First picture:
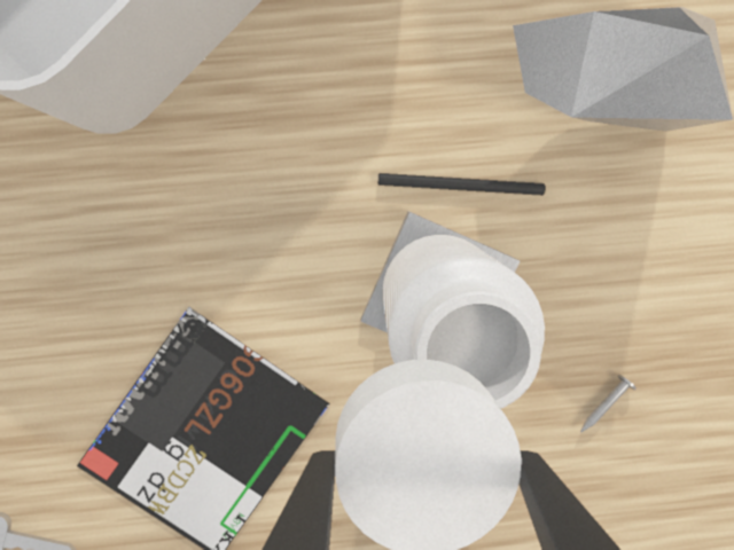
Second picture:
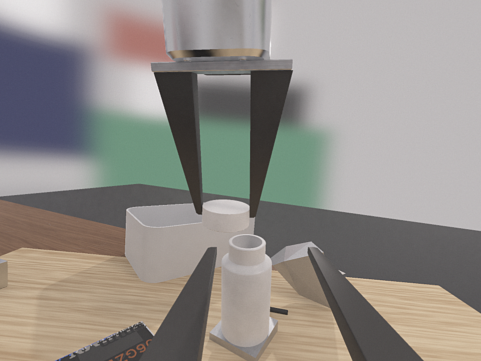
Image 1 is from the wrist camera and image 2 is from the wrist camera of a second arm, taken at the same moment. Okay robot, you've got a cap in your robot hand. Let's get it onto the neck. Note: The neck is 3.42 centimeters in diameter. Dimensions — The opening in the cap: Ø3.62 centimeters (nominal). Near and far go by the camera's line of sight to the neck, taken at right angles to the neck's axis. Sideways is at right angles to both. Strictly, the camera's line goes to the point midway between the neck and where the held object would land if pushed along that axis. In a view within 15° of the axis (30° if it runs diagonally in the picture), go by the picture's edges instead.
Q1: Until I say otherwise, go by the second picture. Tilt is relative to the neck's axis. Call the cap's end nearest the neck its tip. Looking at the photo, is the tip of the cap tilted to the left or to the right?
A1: To the left.
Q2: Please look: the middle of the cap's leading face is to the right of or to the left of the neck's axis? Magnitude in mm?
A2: 19.3 mm left
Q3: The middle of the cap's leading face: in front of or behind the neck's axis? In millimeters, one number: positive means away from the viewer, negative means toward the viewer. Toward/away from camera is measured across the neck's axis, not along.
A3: -11.9
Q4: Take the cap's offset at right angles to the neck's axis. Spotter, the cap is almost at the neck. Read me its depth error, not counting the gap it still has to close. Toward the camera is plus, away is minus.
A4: +11.9 mm
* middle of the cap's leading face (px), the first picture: [419, 440]
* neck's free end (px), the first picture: [478, 354]
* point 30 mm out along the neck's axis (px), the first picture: [502, 393]
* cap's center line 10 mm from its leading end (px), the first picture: [425, 459]
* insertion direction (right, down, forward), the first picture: [0.00, -0.16, 0.99]
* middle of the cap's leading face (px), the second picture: [225, 222]
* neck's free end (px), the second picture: [247, 241]
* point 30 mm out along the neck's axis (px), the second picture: [247, 210]
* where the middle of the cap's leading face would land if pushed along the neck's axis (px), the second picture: [225, 247]
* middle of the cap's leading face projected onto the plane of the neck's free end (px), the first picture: [412, 405]
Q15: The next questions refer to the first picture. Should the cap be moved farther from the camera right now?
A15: No
